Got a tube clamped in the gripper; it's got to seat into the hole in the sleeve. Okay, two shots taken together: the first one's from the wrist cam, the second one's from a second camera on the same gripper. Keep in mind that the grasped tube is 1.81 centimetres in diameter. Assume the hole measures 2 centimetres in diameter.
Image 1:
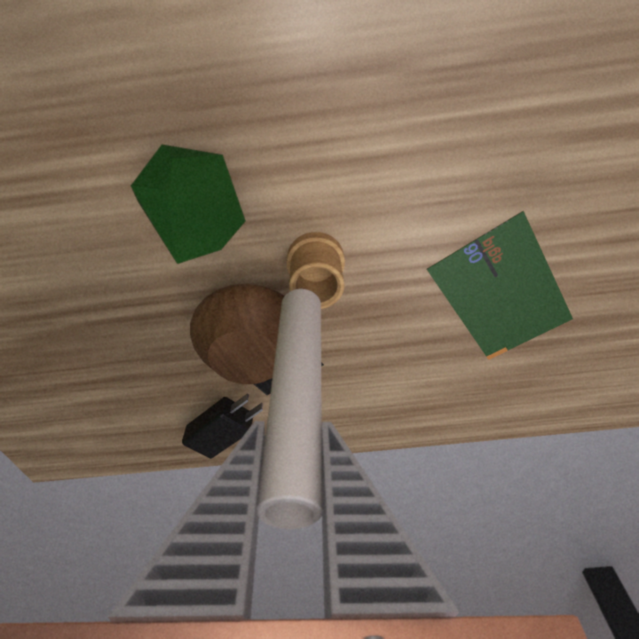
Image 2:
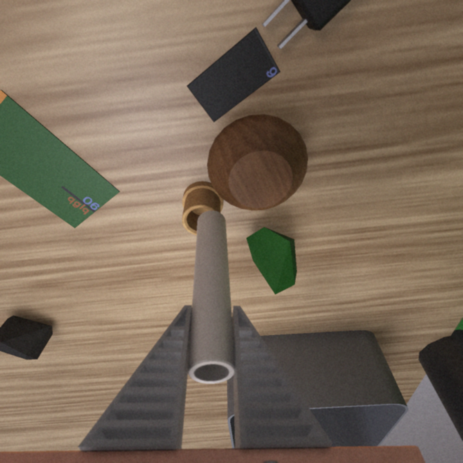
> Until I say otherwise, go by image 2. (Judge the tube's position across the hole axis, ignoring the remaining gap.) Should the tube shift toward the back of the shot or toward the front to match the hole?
Toward the back
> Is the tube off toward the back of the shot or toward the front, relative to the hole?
Toward the front
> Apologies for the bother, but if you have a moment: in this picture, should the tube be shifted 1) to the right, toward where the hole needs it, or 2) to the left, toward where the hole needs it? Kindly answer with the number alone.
2
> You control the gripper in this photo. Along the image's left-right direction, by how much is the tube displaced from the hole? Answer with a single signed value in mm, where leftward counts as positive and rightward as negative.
-6.8 mm
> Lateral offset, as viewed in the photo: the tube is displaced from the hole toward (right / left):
Right
